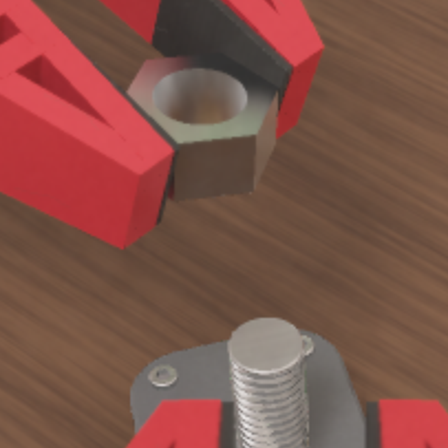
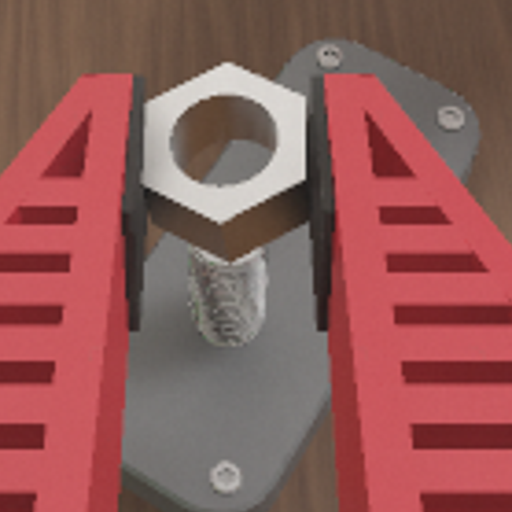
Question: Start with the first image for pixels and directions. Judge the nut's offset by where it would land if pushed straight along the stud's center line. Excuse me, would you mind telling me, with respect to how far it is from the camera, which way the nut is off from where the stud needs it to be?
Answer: Too far from the camera
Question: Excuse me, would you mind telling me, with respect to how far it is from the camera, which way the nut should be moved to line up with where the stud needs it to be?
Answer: Nearer the camera
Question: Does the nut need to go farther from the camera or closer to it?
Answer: Closer to the camera, by 6.1 mm.
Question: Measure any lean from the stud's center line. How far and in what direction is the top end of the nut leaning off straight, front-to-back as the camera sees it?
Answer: 3° away from the camera
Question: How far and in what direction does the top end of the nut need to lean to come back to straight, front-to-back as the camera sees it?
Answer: 3° toward the camera
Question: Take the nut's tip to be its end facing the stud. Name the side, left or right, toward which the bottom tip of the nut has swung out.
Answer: left
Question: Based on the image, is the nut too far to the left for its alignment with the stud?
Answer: Yes
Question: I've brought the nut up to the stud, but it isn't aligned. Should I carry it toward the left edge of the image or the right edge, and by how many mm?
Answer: The right edge, 6.1 mm
